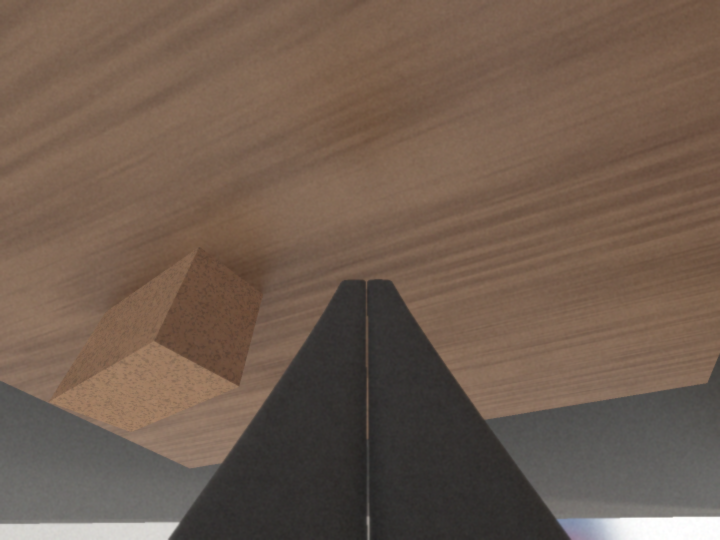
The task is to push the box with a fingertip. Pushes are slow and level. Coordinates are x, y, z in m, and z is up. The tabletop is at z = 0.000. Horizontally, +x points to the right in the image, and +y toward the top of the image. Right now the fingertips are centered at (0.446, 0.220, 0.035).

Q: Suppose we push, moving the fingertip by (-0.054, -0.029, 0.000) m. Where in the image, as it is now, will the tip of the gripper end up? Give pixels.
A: (188, 350)

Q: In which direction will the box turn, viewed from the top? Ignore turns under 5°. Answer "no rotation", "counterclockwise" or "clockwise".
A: no rotation
